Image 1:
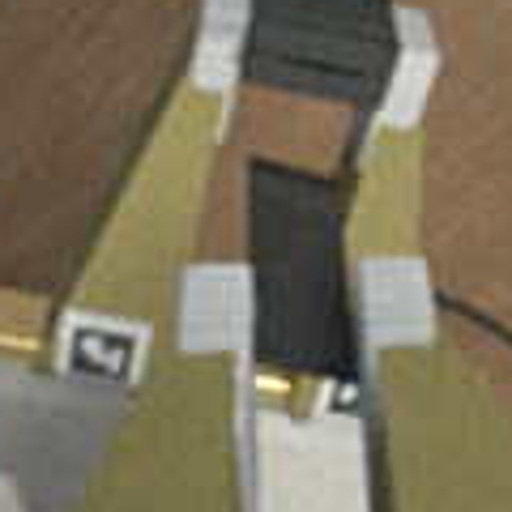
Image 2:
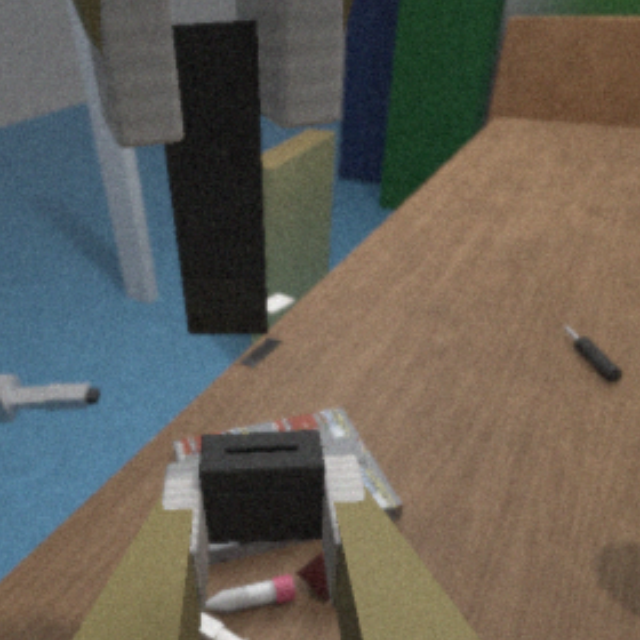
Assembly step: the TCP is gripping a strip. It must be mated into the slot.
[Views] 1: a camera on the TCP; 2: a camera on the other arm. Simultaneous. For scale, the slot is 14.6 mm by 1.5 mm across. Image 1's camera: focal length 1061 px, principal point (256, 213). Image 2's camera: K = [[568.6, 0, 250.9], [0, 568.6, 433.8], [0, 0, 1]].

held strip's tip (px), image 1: (293, 167)
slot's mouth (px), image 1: (320, 68)
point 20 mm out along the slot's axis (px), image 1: (325, 135)
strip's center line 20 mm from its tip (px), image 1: (298, 250)
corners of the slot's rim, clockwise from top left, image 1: (278, 55), (364, 73), (361, 80), (276, 63)
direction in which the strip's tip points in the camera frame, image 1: [0.00, -0.57, 0.82]
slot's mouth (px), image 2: (260, 449)
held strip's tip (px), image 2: (228, 334)
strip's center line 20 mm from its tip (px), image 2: (218, 213)
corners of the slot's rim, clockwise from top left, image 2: (225, 448), (296, 445), (297, 449), (225, 453)
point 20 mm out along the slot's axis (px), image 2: (257, 366)
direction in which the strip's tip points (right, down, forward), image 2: [0.05, 0.79, 0.61]
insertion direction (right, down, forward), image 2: [0.05, 0.76, 0.64]
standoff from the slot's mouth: 28 mm
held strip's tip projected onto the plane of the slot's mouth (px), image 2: (238, 455)
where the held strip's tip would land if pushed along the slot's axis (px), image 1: (290, 71)

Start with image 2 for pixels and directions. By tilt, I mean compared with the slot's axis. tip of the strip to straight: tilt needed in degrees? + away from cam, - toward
+3°

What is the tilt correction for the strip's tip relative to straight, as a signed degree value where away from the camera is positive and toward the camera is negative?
+3°

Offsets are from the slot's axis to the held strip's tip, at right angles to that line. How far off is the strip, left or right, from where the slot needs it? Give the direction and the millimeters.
5 mm left

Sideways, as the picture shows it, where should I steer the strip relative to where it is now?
Further right

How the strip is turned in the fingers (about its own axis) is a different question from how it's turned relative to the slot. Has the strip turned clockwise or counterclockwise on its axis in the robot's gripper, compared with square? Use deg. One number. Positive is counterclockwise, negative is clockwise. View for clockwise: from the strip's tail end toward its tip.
-22

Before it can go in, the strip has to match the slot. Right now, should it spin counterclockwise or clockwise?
counterclockwise

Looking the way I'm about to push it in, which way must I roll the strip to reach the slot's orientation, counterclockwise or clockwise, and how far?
Counterclockwise, 6°.

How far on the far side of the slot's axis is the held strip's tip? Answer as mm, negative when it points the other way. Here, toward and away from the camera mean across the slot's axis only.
-2

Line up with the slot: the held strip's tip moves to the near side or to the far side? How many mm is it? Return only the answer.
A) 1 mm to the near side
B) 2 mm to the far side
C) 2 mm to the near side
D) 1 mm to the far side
B

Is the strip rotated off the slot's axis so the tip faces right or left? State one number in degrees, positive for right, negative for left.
0
